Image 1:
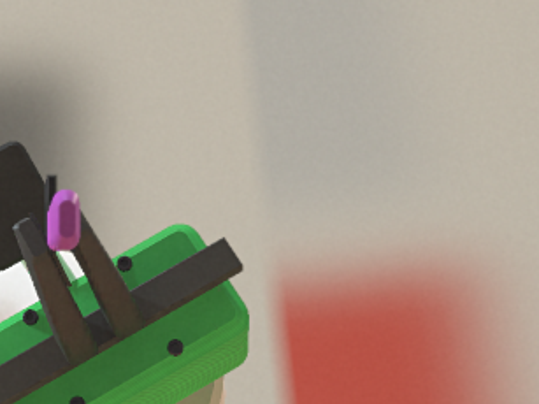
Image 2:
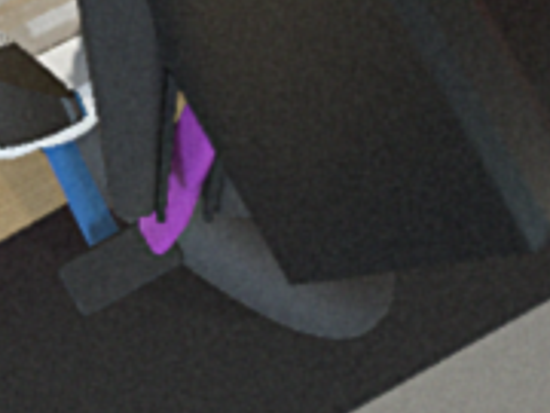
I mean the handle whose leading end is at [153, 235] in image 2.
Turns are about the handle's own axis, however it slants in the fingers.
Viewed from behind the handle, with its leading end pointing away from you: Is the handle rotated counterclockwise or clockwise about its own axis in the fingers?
Counterclockwise
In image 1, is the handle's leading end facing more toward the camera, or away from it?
Toward
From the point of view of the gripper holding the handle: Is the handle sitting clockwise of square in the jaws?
No
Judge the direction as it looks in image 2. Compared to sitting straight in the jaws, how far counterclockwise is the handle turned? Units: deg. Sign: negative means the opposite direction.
+30
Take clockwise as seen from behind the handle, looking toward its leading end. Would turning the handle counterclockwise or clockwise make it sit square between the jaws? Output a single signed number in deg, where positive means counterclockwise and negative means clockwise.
-30
